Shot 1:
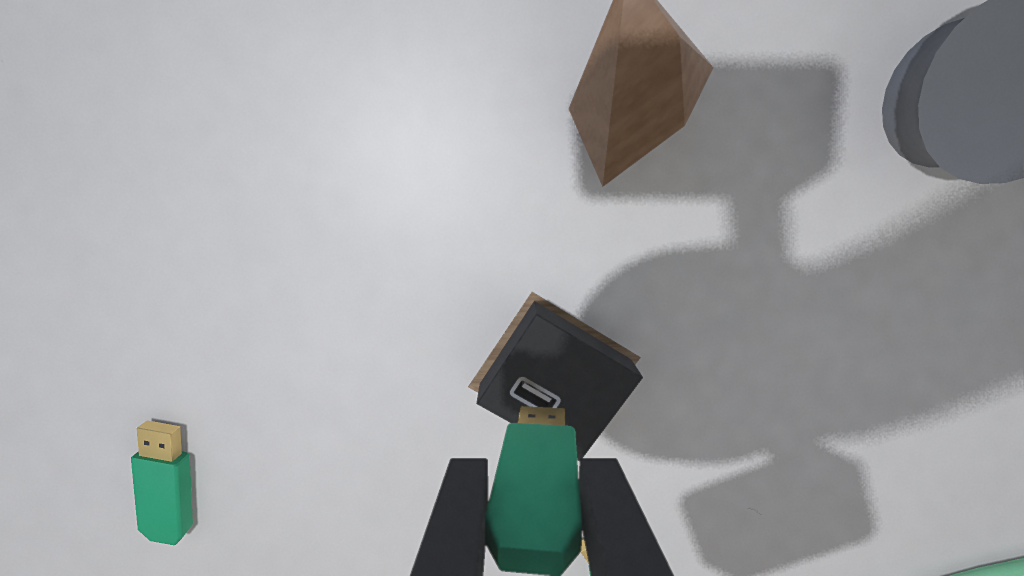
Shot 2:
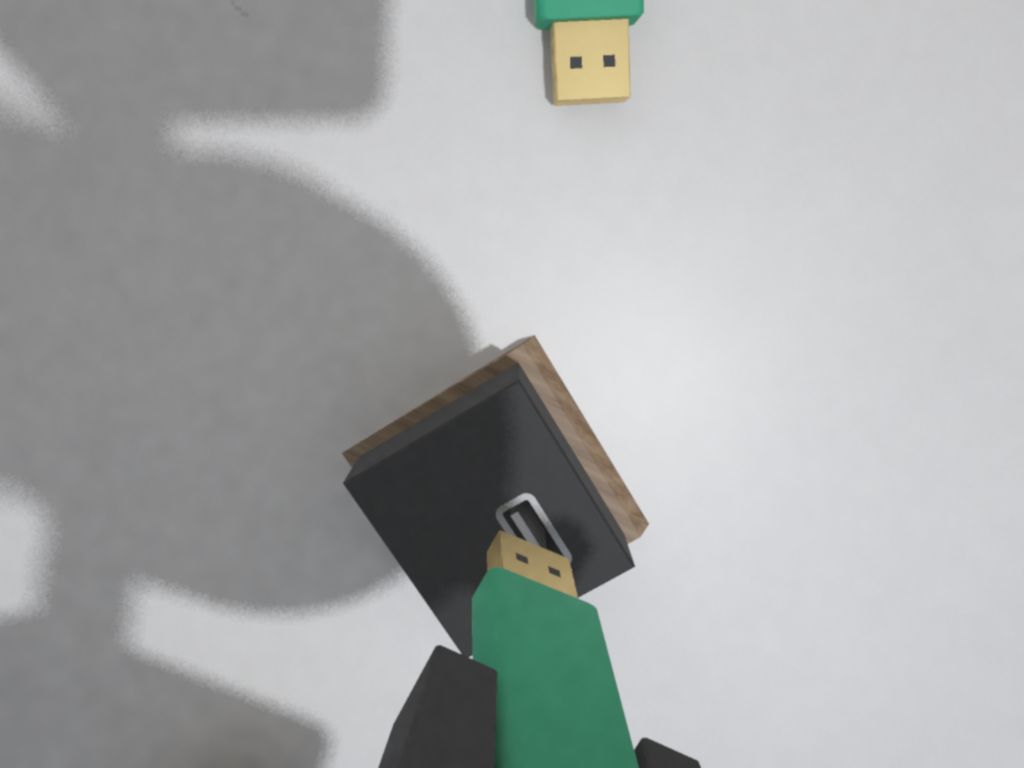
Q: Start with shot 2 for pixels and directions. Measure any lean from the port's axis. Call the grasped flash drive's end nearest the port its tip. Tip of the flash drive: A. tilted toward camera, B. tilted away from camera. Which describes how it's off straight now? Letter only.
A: A
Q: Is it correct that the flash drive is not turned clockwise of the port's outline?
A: Yes
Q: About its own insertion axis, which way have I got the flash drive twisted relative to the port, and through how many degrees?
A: Counterclockwise, through 32 degrees.
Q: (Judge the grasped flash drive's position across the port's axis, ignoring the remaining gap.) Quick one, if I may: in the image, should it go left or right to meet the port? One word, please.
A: right
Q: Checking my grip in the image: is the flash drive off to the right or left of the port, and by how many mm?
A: Left, 1.1 mm
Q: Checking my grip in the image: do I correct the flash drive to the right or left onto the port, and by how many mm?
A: Right, 1.1 mm
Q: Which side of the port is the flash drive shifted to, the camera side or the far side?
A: The camera side, 1.2 mm.
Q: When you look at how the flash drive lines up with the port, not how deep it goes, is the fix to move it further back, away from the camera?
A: Yes
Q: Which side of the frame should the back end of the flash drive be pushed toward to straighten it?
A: Left
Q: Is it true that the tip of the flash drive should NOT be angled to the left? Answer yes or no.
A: yes
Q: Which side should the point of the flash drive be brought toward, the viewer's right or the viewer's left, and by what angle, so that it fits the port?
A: The viewer's right, 3°
